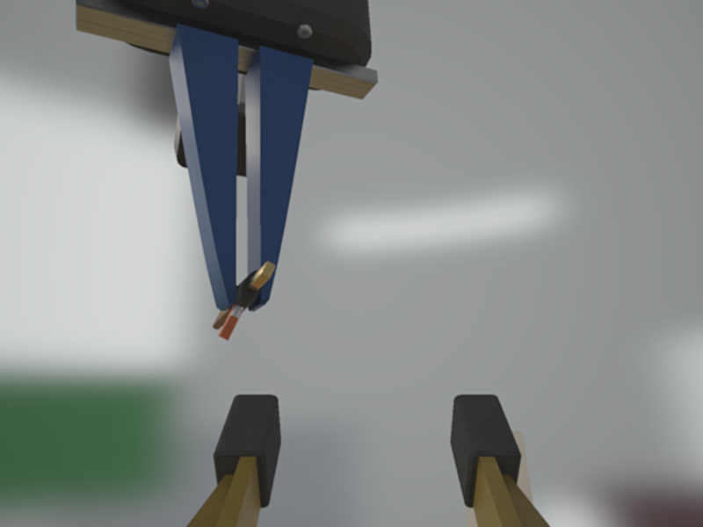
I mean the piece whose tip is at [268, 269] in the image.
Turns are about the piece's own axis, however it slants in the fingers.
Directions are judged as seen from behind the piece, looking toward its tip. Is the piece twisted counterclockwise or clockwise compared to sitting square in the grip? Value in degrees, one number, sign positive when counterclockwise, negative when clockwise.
26.8
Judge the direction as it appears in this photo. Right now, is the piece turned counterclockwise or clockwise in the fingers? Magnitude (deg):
26.8° clockwise
